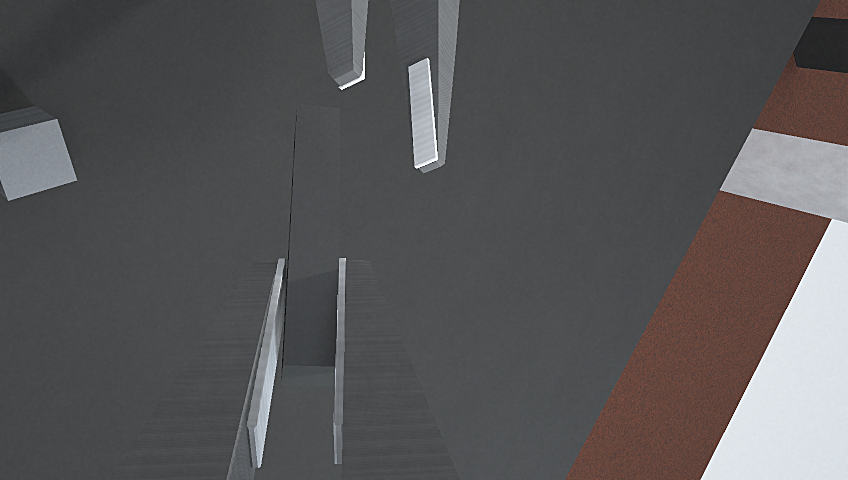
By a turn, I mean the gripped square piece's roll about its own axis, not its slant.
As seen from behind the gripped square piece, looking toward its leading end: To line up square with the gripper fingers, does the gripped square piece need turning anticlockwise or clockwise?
Anticlockwise
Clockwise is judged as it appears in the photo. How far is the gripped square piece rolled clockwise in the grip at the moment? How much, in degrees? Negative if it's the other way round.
8
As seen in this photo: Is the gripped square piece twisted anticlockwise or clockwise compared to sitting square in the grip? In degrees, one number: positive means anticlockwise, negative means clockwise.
-8
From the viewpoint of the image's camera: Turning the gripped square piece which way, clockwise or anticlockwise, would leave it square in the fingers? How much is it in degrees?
Anticlockwise, 8°
